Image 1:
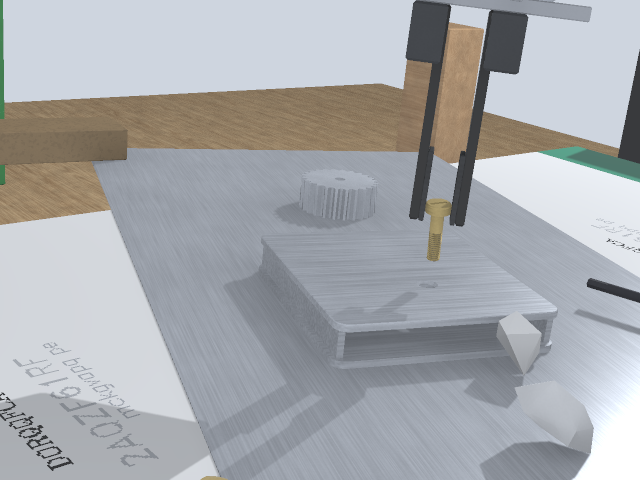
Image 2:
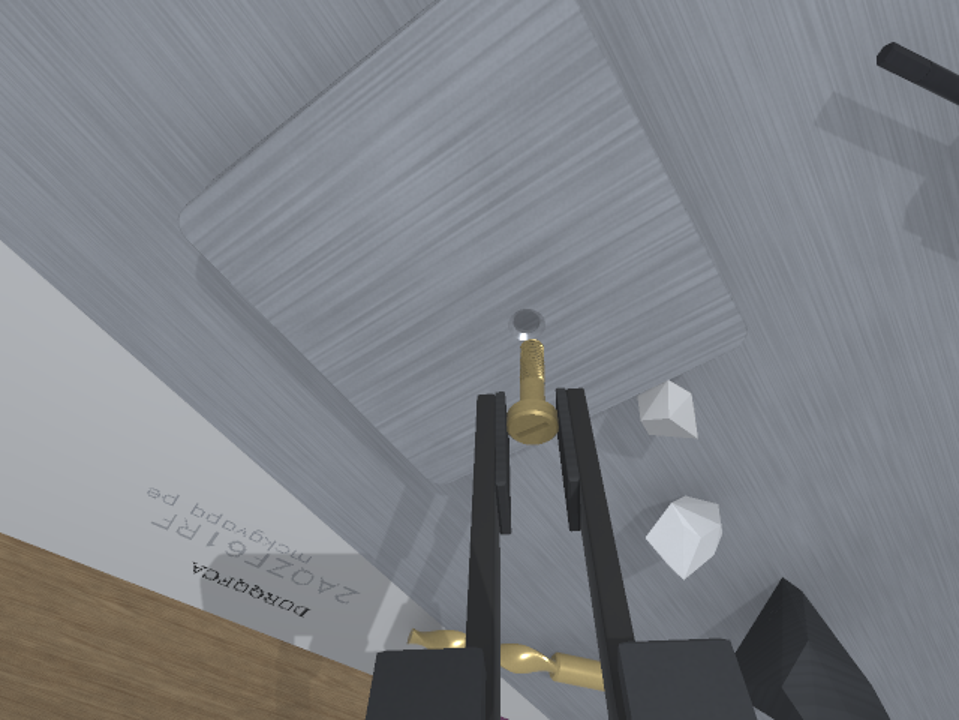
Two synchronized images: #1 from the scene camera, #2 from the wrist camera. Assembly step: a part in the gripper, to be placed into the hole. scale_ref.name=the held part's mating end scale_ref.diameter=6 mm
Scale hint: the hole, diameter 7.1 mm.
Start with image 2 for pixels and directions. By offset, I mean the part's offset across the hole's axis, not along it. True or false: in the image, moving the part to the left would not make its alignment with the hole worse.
True
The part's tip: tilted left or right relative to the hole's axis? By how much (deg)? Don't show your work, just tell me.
right, 2°
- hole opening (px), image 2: (526, 325)
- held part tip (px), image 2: (532, 347)
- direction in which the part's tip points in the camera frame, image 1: [-0.04, 0.90, 0.44]
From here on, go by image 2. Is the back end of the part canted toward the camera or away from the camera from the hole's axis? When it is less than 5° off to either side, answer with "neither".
away
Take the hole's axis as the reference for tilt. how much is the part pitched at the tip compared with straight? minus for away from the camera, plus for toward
+8°
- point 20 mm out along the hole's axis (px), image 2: (528, 369)
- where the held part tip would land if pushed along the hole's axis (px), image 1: (429, 283)
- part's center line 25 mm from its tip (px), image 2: (532, 422)
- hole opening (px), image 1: (427, 283)
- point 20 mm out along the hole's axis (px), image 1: (433, 242)
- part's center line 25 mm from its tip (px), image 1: (438, 207)
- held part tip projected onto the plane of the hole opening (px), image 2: (530, 321)
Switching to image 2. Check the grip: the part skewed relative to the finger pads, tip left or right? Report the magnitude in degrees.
right, 3°
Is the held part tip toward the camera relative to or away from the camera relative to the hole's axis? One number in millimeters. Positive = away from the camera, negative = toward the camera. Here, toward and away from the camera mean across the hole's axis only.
-1
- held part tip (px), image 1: (433, 258)
